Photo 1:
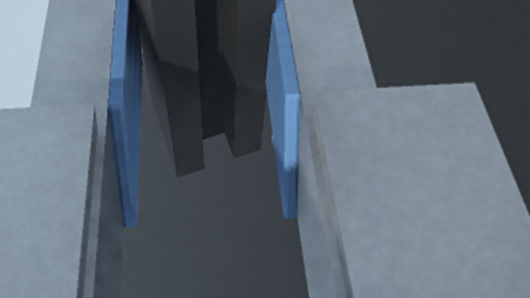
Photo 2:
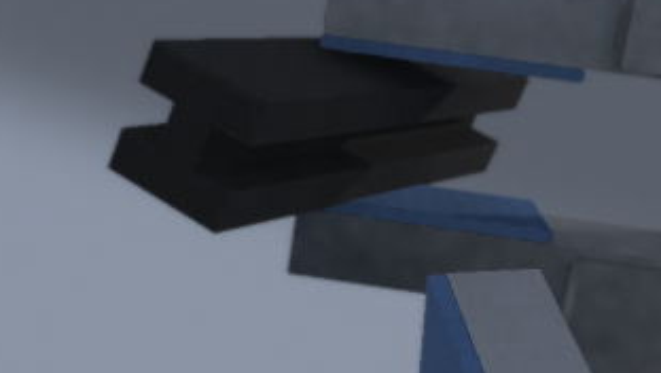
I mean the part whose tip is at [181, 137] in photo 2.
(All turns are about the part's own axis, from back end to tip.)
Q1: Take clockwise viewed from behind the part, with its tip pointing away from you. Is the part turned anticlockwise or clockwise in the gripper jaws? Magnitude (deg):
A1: 16° anticlockwise

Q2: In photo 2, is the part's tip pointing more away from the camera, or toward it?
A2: Toward

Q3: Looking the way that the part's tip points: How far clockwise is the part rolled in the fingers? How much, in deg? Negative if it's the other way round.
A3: -16

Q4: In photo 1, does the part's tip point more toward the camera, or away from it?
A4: Away

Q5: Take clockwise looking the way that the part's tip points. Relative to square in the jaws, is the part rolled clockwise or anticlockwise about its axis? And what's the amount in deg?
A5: 16° anticlockwise
